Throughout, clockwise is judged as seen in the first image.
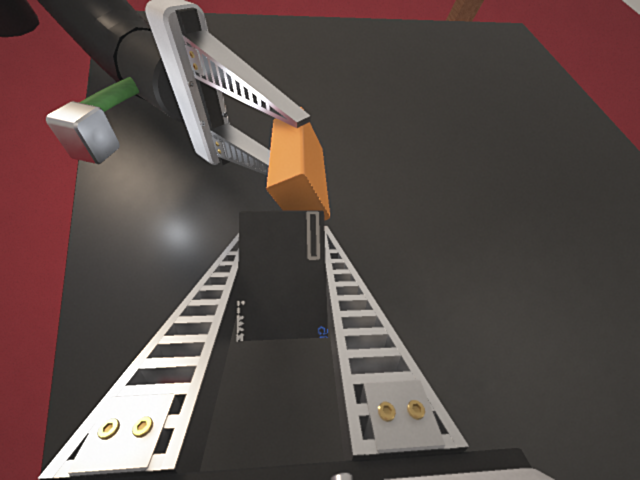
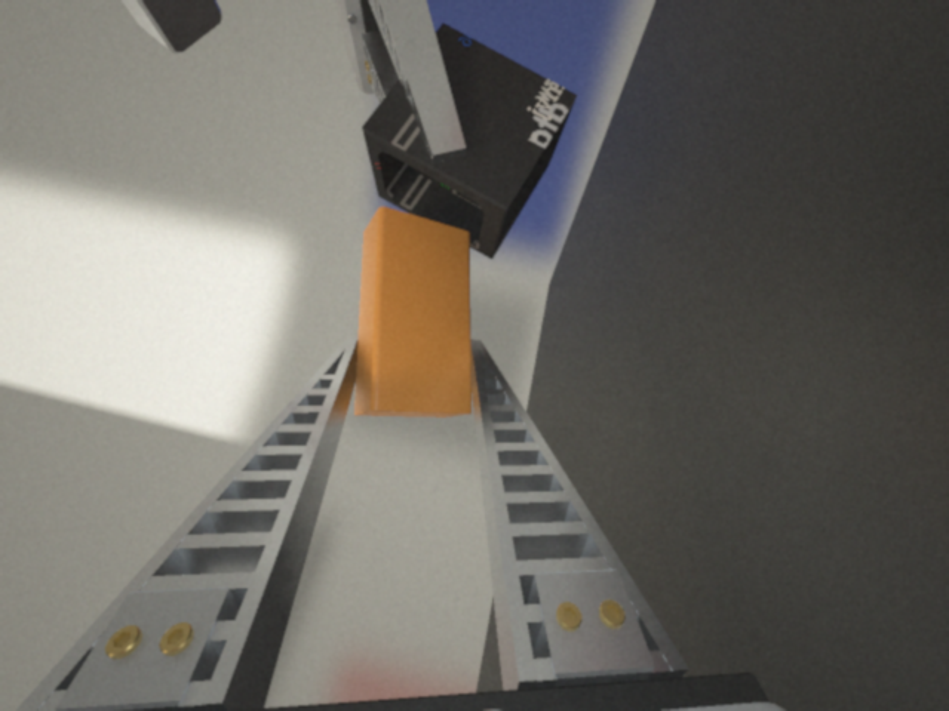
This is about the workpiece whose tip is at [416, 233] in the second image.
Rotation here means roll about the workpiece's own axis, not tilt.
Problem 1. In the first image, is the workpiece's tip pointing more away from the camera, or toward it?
toward
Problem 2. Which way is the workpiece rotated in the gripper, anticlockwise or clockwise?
anticlockwise
